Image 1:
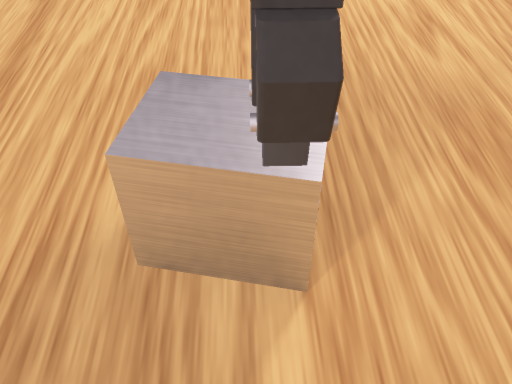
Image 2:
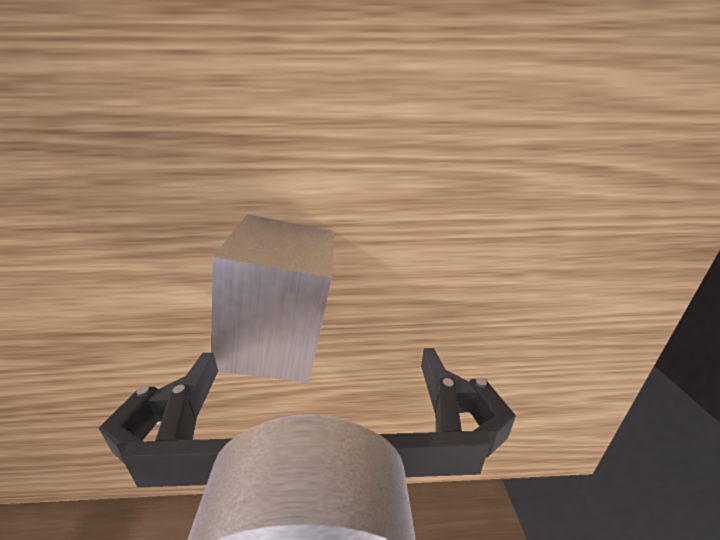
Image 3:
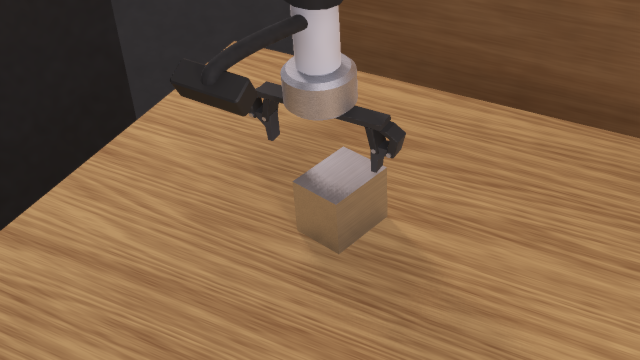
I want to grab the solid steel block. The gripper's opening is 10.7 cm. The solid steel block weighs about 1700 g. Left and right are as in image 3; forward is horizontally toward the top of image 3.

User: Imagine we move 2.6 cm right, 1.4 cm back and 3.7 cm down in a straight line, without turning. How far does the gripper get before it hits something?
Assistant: About 0.7 cm
